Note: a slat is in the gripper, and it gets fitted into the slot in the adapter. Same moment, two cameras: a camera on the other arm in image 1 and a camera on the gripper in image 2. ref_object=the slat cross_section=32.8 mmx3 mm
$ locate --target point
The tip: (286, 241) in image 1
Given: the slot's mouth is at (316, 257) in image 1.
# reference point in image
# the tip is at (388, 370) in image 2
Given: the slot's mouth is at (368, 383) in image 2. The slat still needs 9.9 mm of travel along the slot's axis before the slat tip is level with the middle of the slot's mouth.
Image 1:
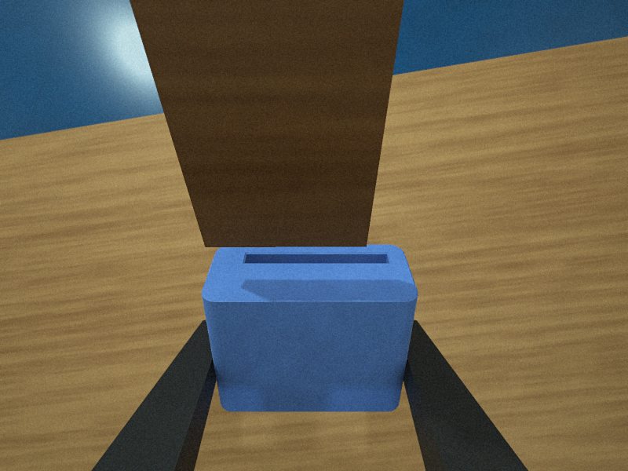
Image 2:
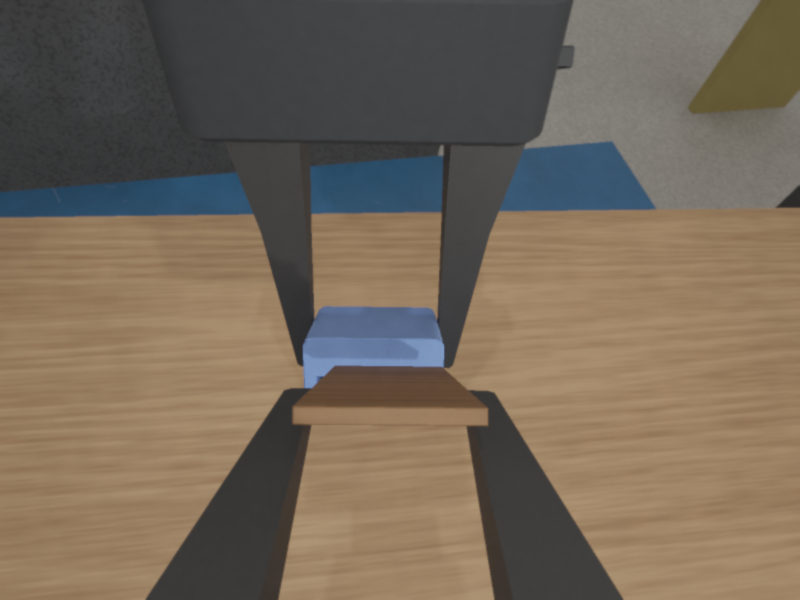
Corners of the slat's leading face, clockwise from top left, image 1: (207, 236), (365, 236), (366, 247), (205, 247)
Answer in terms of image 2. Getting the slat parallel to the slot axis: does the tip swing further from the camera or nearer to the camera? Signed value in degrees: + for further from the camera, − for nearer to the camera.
-18
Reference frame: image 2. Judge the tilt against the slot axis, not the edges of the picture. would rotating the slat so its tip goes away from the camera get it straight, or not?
no
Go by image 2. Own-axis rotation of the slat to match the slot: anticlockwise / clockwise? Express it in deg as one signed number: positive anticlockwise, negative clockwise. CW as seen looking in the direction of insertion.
0
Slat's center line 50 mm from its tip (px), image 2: (389, 395)
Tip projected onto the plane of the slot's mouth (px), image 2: (388, 358)
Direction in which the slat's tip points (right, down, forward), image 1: [0.01, 0.66, 0.75]
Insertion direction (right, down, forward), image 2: [-0.01, -0.27, 0.96]
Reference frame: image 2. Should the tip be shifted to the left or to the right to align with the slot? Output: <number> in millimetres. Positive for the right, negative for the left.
-6.2
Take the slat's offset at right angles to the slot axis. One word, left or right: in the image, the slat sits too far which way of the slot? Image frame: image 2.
right
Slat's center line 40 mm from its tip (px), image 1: (271, 49)
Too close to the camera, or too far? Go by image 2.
Too close.
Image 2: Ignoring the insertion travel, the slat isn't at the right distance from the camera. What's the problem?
It's too close to the camera.
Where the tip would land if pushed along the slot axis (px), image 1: (287, 280)
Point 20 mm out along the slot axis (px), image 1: (317, 179)
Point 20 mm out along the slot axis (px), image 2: (365, 411)
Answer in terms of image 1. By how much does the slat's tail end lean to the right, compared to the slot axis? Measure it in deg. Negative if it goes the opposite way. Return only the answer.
-1
